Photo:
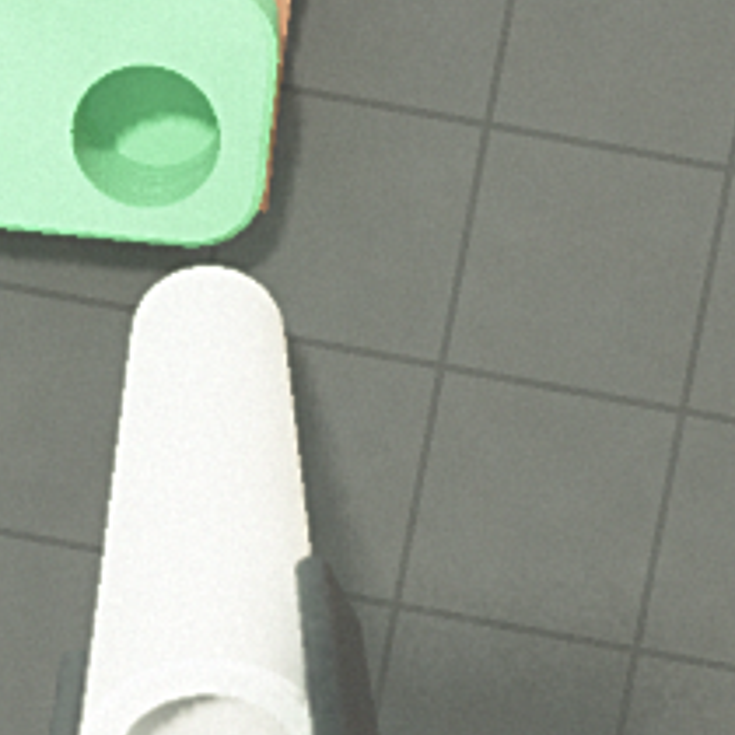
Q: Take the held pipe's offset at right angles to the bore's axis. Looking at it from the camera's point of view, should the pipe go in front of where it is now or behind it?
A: front
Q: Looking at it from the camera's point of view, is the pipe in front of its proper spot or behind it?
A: behind
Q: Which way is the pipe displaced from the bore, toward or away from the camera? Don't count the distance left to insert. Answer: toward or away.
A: away
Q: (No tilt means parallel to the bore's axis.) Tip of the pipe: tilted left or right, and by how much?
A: Left by 3°
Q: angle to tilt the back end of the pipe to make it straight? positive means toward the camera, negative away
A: -2°
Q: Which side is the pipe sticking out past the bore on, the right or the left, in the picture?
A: right
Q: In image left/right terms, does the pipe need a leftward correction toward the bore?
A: Yes
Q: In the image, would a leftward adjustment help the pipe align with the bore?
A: Yes
